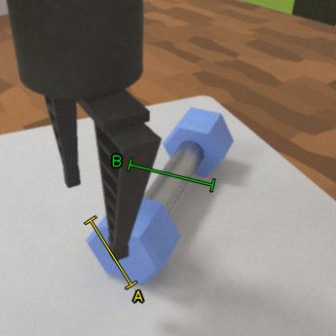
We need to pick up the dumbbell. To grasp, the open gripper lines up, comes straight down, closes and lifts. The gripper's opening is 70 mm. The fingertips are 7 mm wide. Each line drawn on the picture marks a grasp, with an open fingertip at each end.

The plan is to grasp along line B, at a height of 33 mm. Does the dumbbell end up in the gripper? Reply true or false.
false
